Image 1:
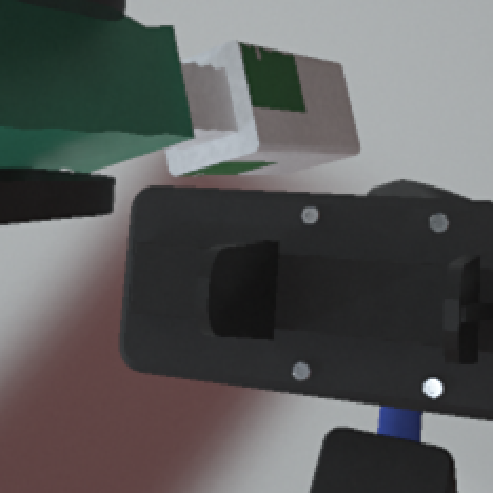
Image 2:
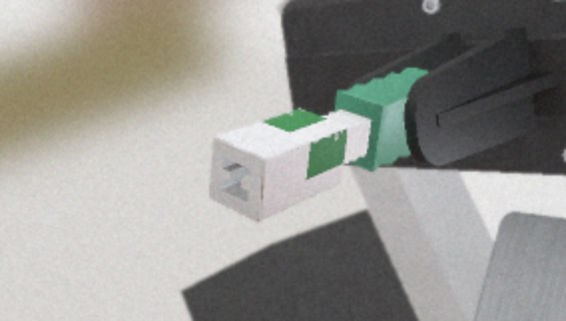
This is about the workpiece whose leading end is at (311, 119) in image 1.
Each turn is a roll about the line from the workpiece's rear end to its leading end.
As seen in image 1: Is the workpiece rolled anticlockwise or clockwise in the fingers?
anticlockwise

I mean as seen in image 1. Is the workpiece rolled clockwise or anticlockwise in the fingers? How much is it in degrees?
17° anticlockwise
